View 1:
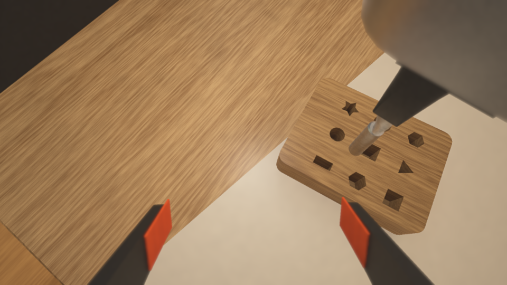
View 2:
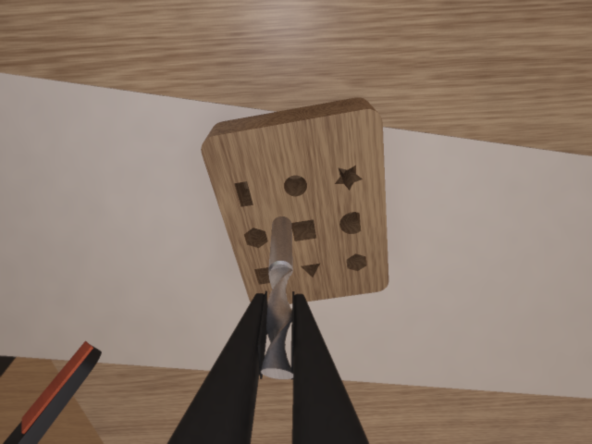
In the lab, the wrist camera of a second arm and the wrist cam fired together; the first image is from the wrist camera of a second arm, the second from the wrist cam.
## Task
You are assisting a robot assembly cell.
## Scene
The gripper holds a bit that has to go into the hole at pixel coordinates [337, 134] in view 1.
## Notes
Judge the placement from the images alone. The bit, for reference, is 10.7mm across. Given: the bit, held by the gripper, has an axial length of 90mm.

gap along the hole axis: 9.8 mm
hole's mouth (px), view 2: (295, 186)
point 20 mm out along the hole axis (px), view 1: (345, 124)
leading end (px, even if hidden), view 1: (355, 149)
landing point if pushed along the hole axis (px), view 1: (350, 153)
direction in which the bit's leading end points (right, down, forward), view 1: [0.00, 0.37, 0.93]
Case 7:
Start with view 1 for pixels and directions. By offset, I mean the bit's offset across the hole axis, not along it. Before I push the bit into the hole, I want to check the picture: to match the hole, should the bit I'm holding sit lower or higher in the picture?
higher
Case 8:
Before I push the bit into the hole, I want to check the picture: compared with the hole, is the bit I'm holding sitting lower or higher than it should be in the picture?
lower
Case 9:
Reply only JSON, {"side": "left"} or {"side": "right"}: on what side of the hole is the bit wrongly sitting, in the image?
{"side": "right"}
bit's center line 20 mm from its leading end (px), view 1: (364, 139)
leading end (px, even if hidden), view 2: (282, 223)
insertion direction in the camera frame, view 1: [-0.02, 0.36, 0.93]
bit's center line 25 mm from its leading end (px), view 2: (281, 251)
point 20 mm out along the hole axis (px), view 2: (296, 204)
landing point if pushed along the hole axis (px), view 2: (282, 214)
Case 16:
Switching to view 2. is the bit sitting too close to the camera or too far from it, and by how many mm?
too far from the camera, 17.7 mm
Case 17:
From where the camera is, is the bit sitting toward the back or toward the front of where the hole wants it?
back
